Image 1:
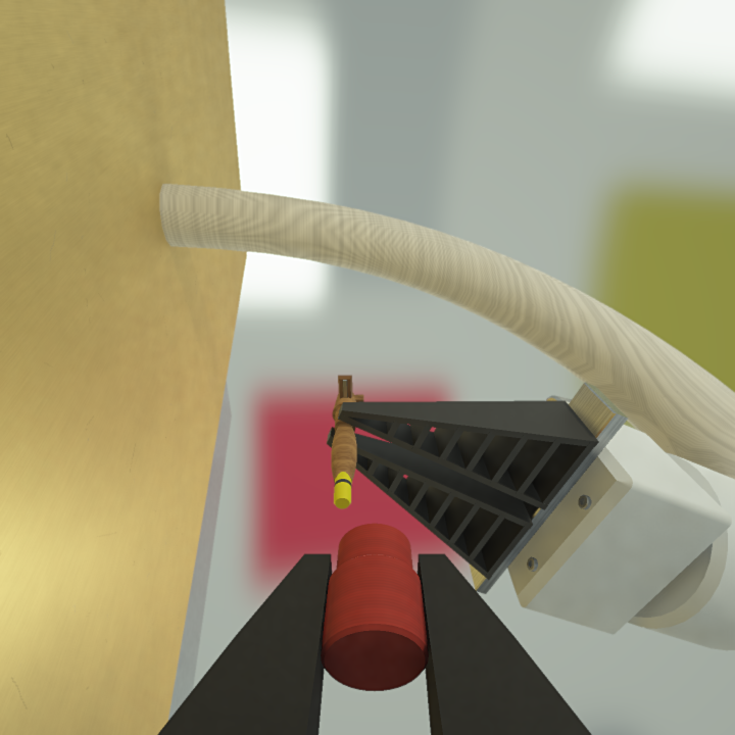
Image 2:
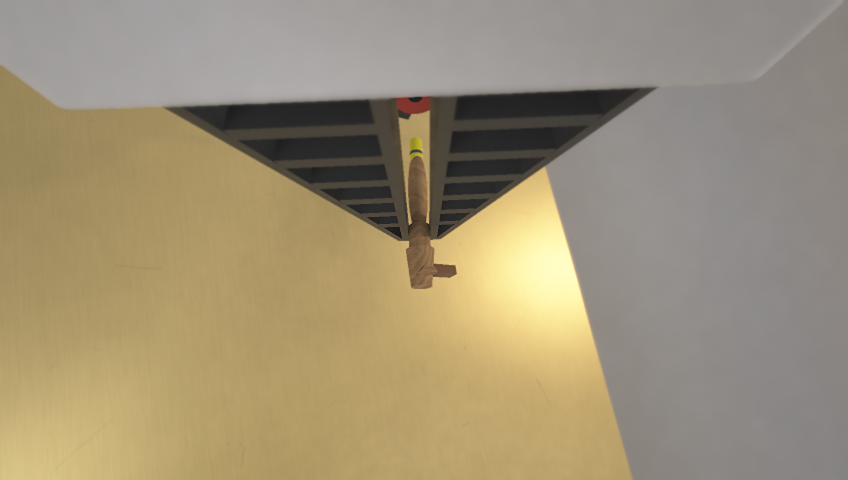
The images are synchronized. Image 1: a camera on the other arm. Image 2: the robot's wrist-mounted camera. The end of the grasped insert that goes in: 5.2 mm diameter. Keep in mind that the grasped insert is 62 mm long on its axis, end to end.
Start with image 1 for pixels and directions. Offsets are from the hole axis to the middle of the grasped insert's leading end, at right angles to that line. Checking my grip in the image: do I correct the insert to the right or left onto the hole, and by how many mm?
Right, 9.7 mm
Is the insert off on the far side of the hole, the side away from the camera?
No
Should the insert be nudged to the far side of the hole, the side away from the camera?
Yes
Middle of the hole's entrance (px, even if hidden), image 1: (374, 549)
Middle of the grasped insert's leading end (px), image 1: (342, 503)
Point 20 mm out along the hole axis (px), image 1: (374, 496)
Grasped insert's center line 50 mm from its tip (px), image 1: (345, 412)
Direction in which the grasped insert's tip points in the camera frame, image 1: [0.04, 0.44, -0.90]
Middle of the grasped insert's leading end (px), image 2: (415, 140)
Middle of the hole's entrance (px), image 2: (415, 97)
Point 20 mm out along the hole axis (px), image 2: (417, 136)
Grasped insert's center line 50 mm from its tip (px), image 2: (420, 254)
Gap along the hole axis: 13.5 mm
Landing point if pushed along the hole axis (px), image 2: (414, 115)
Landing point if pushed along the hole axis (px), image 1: (338, 540)
